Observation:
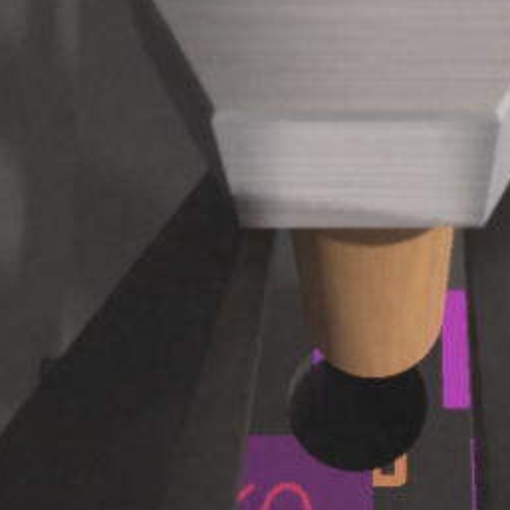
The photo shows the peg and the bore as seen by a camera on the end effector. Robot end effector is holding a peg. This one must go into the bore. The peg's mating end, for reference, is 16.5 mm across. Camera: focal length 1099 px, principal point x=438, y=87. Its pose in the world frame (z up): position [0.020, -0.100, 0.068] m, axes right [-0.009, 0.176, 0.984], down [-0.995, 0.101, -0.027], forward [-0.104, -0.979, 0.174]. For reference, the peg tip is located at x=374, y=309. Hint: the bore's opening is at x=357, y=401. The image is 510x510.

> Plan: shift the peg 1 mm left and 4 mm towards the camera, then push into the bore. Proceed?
No. Swing the peg's tail end 3° right and 6° away from the camera, pivoting on its tip. Then make that move, and push it straight in.

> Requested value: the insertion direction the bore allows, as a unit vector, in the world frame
[-0.68, -0.73, 0.02]

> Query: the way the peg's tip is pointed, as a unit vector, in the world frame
[-0.61, -0.79, 0.10]

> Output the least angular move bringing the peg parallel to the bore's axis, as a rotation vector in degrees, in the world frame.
[3, -3, -5]

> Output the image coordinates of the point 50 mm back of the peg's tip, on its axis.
x=367, y=95

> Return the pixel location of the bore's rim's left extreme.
x=287, y=394

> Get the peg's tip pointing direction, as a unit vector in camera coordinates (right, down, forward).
[-0.04, 0.52, 0.85]

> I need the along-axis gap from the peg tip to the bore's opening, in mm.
19 mm

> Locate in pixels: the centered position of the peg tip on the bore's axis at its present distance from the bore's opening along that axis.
x=363, y=342

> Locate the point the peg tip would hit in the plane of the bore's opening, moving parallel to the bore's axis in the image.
x=367, y=371

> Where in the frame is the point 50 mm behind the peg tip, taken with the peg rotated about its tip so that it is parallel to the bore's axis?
x=405, y=47
